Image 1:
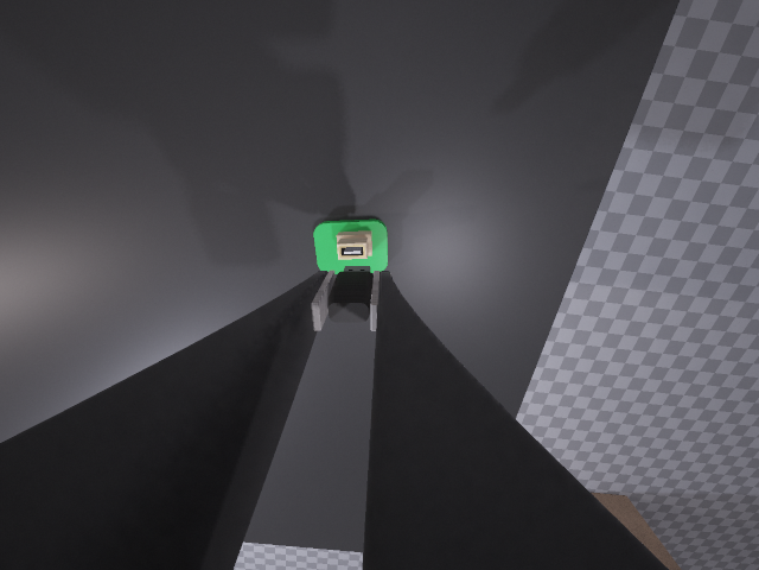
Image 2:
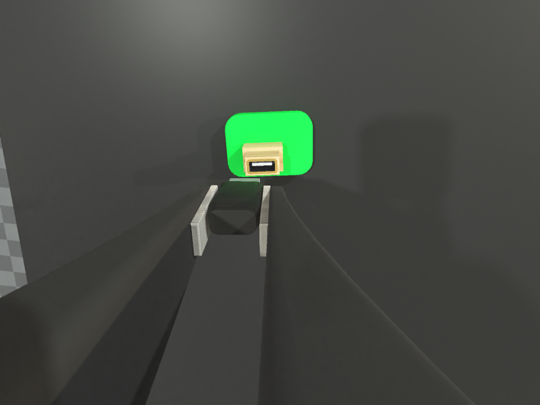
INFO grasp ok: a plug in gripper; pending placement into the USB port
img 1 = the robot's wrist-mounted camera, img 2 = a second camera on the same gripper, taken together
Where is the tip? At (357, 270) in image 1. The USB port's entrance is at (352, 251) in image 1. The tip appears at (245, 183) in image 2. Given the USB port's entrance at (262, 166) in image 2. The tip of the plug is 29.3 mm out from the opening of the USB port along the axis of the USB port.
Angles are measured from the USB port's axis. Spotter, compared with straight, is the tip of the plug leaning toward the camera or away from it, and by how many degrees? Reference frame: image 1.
Toward the camera, 2°
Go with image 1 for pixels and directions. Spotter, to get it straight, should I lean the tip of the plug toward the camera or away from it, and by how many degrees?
Away from the camera, 2°
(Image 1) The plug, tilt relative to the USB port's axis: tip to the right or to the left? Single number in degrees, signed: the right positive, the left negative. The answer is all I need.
-1
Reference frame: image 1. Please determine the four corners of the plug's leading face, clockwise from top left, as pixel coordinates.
(344, 265), (370, 265), (370, 274), (345, 274)
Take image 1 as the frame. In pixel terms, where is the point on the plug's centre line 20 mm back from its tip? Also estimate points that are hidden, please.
(353, 288)
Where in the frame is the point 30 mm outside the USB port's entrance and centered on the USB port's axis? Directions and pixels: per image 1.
(345, 268)
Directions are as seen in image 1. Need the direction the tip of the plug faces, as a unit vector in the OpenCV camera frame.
[0.01, -0.41, 0.91]
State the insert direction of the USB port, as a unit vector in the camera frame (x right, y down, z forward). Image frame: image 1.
[0.02, -0.37, 0.93]
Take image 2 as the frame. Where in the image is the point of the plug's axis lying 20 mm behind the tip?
(239, 199)
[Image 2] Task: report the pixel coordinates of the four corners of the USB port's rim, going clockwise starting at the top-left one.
(248, 161), (274, 160), (275, 171), (249, 171)
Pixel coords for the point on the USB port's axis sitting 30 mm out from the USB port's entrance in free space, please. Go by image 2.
(259, 186)
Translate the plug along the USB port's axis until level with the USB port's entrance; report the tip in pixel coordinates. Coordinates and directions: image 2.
(250, 164)
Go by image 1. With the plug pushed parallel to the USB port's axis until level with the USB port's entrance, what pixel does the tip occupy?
(362, 253)
